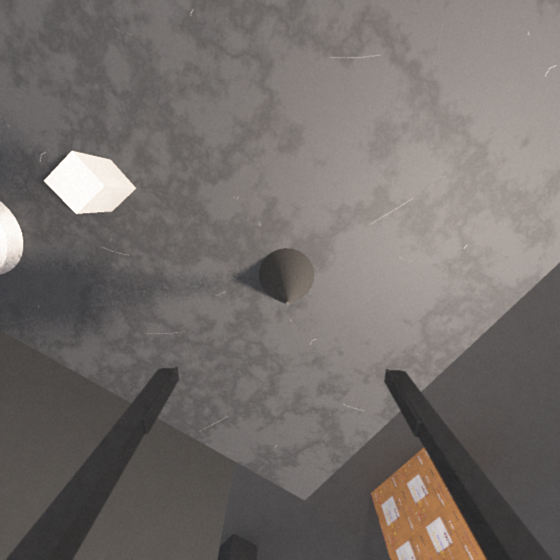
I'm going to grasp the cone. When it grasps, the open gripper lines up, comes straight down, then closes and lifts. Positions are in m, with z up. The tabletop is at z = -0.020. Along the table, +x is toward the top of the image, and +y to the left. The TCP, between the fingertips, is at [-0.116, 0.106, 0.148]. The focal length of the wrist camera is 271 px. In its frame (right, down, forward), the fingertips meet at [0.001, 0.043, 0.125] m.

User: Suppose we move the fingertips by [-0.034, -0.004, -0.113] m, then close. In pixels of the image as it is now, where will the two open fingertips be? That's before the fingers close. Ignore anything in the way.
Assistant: [233, 328] and [339, 329]

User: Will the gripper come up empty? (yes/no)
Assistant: yes
